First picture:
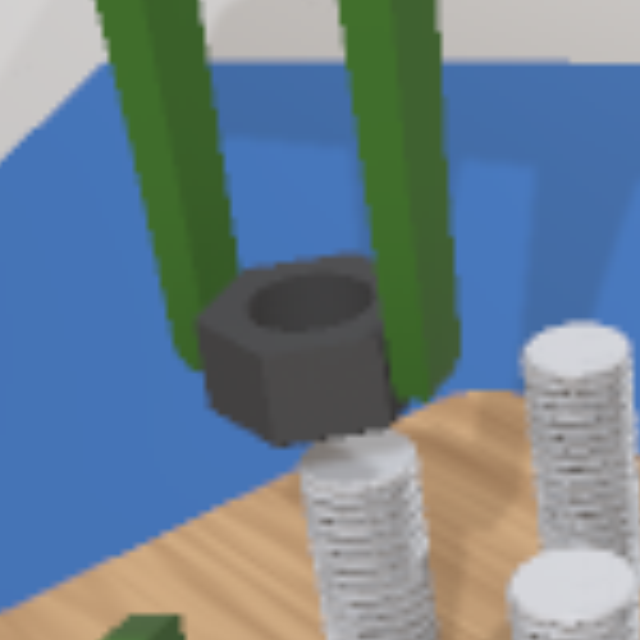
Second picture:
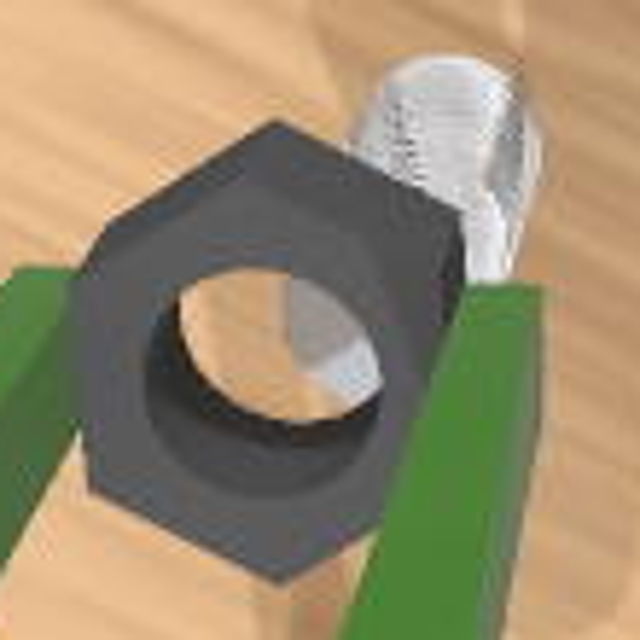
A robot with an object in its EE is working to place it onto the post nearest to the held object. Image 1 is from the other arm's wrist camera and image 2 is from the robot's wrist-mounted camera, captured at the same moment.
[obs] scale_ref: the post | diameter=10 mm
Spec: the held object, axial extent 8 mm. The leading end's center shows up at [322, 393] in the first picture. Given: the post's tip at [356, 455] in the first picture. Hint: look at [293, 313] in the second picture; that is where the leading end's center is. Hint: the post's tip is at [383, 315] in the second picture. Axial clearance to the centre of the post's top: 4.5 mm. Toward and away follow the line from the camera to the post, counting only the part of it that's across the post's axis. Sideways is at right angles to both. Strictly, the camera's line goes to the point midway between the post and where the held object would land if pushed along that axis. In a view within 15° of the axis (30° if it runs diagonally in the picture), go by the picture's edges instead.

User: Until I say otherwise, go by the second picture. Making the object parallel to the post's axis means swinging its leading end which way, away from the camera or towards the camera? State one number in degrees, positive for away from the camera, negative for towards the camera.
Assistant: 0
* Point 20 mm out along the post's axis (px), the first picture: [326, 236]
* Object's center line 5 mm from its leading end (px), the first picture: [315, 339]
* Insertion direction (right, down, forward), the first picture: [0.06, 0.88, 0.47]
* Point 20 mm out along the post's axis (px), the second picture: [313, 494]
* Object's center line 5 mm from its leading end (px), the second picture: [274, 354]
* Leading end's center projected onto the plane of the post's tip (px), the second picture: [309, 278]
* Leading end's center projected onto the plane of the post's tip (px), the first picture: [329, 439]
